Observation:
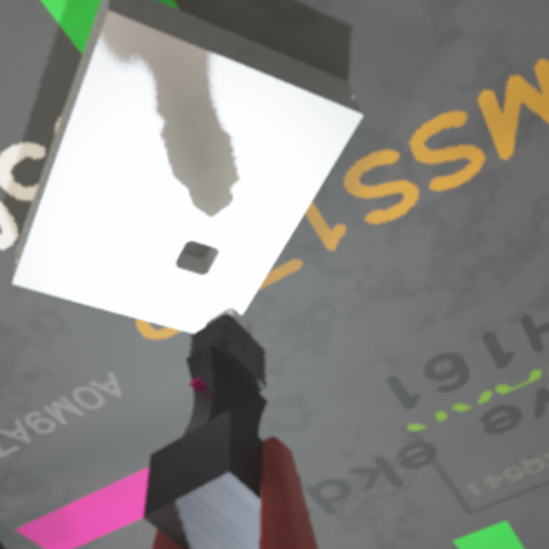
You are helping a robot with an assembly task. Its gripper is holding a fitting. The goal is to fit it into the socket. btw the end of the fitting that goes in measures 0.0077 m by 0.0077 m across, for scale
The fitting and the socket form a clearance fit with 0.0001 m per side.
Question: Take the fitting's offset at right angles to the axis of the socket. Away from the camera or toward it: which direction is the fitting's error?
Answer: Away from the camera.
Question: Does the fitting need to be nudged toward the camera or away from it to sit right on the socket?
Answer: Toward it
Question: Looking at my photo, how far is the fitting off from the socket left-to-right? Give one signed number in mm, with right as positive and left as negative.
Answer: +5 mm
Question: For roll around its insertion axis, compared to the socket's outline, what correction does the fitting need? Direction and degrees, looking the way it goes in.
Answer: Counterclockwise 27°
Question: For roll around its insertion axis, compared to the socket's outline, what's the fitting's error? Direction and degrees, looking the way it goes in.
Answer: Clockwise 27°
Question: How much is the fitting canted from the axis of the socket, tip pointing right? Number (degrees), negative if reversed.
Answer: 6
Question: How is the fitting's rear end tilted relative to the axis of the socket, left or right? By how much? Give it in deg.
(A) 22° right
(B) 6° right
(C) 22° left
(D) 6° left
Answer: D
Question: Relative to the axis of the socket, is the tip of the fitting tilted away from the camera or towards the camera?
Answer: Away
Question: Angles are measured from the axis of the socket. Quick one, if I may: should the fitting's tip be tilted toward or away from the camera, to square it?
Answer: Toward
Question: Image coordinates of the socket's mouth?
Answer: (197, 258)
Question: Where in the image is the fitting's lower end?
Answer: (228, 323)
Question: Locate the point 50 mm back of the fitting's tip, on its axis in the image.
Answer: (224, 514)
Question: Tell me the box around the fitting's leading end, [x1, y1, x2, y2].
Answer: [205, 304, 251, 341]
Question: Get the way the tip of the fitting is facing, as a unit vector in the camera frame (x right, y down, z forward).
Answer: [0.02, -0.65, 0.76]
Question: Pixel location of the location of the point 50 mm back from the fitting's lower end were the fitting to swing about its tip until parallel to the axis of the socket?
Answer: (262, 531)
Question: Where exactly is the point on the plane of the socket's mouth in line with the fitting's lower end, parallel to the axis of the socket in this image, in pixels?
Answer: (219, 265)
